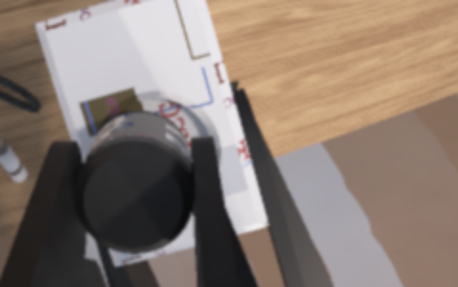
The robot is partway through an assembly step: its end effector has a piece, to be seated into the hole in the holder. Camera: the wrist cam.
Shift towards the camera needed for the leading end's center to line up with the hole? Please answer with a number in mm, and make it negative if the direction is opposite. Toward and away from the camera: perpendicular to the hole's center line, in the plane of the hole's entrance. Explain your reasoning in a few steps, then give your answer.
Leading end at (141,156), hole at (157,153)
Gap along the axis ≈ 0.1 mm
Pushed straight in, it lands at (141,156)
Its miss has a component of 5.0 px farther from the camera
Scale that way ≈ 4.57 px/mm
Offset = 5.0 / 4.57 = 1.1 mm
Answer: 1.1
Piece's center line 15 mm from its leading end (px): (137,178)
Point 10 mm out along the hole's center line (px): (156,167)
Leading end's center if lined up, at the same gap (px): (157,153)
